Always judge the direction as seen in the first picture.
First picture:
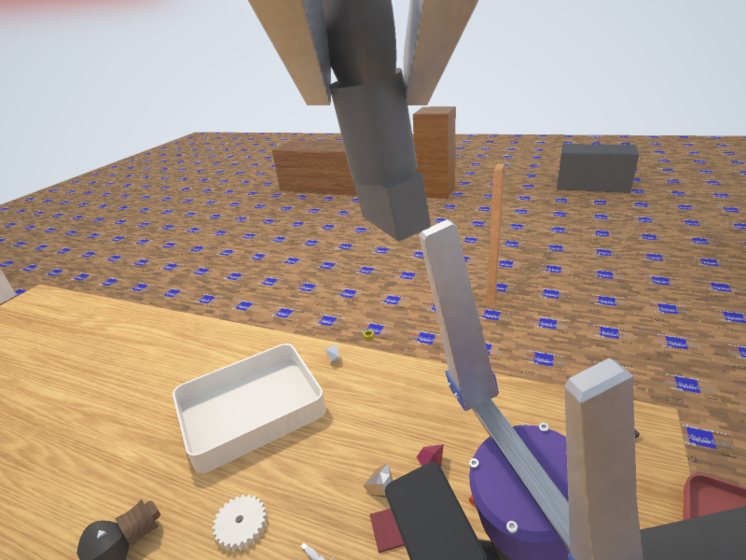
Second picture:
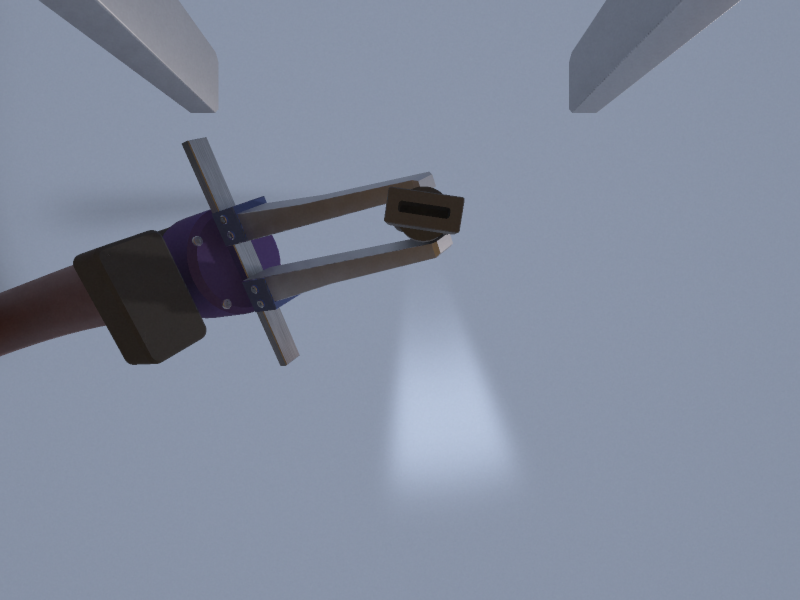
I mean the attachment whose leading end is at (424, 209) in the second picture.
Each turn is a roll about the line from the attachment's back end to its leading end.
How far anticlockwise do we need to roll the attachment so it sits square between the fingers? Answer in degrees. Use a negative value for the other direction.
-26.7
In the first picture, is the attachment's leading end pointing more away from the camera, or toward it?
Away
